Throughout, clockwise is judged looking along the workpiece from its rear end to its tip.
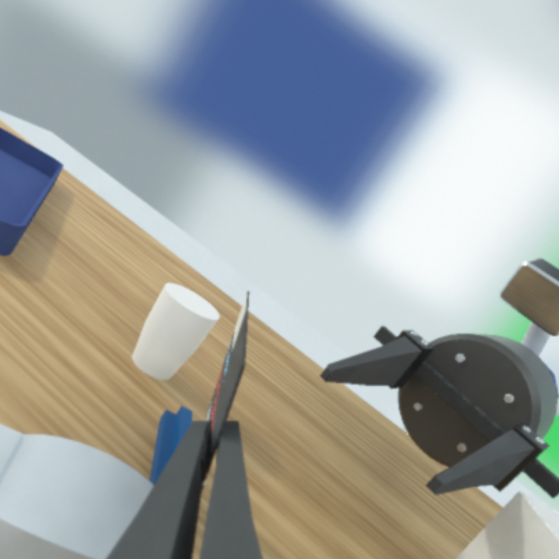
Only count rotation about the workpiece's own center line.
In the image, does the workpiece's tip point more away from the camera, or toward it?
Away
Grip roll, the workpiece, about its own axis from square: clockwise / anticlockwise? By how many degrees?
18 degrees clockwise
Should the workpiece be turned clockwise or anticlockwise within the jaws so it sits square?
Anticlockwise
